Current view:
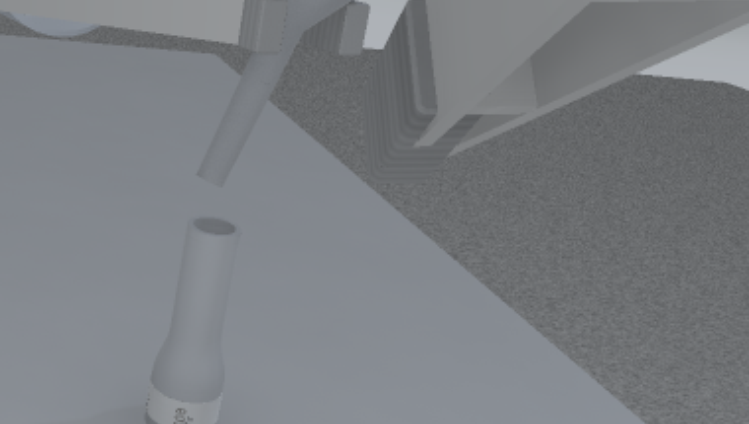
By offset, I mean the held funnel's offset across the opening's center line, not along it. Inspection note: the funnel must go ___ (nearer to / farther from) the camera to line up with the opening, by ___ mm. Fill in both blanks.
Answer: Farther from, 3.9 mm

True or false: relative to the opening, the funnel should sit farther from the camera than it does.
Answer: True

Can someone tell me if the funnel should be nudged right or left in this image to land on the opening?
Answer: It should be nudged right.

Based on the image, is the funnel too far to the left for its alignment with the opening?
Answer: Yes

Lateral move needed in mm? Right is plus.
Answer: 3.7 mm

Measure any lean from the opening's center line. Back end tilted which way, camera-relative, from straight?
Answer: Away from the camera.

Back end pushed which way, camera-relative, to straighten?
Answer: Toward the camera.

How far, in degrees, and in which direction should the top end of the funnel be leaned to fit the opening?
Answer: 16° to the left

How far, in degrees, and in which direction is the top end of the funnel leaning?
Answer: 16° to the right
